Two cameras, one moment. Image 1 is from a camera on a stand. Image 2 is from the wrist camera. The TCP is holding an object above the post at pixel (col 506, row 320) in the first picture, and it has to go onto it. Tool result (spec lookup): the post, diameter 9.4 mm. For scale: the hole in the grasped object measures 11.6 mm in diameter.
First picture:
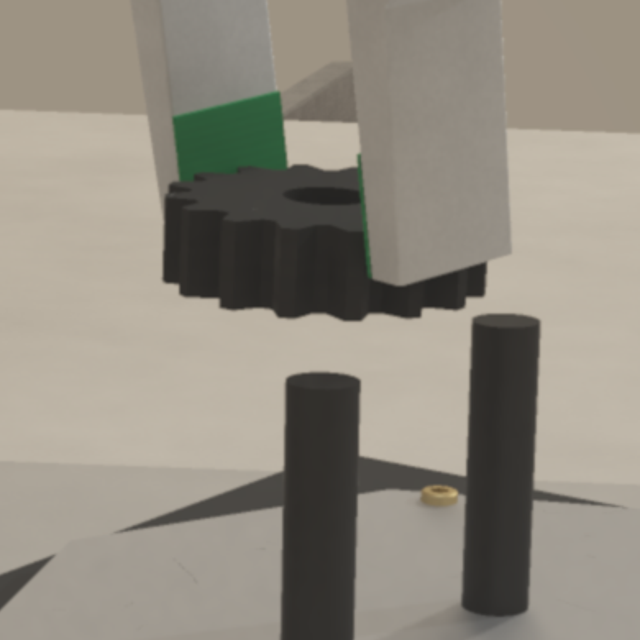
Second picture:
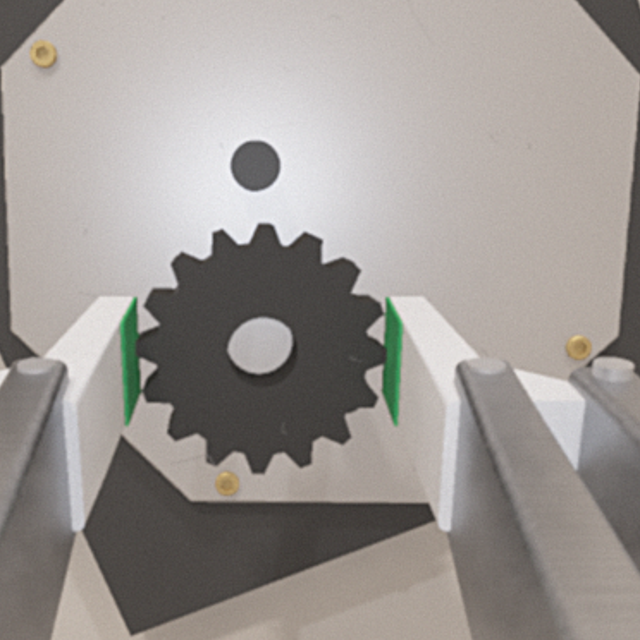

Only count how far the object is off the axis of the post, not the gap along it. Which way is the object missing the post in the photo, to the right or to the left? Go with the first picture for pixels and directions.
It's missing it to the left.

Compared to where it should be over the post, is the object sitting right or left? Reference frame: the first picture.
left

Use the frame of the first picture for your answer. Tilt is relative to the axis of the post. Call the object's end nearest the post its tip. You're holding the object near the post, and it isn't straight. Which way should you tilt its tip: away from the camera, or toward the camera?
toward

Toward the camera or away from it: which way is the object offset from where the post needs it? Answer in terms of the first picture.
Toward
